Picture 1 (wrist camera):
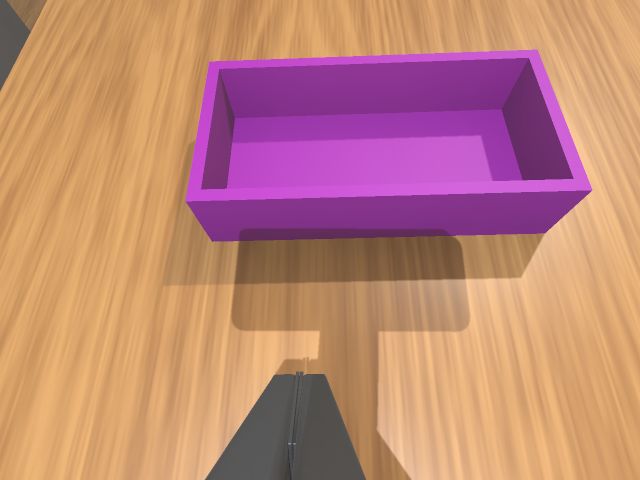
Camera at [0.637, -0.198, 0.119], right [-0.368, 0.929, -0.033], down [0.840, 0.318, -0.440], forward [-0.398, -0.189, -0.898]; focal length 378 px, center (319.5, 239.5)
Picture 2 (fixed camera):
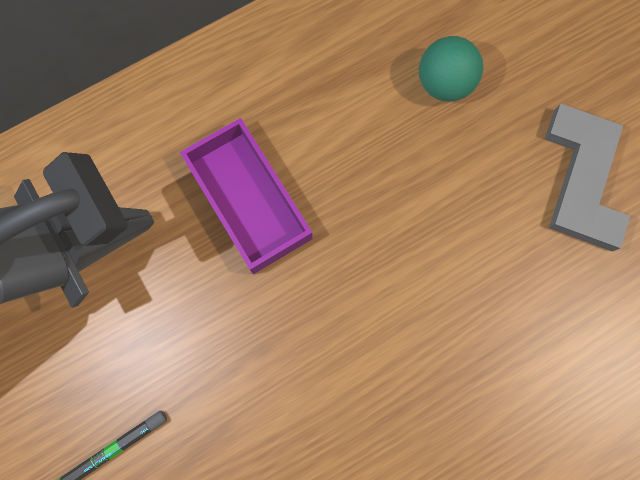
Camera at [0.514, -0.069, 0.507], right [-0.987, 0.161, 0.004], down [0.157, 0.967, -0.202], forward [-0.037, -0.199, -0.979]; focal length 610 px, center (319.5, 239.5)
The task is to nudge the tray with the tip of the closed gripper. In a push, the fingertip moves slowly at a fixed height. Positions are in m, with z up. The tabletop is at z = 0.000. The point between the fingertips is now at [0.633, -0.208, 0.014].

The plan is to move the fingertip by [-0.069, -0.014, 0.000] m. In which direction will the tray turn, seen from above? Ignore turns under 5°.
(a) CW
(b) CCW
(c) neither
a

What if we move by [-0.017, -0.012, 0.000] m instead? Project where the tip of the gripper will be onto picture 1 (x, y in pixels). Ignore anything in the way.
[284, 313]

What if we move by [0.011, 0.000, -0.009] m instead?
[288, 432]

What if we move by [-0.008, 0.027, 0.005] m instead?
[413, 399]

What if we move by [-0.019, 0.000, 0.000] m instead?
[327, 321]

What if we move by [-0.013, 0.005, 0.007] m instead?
[336, 342]
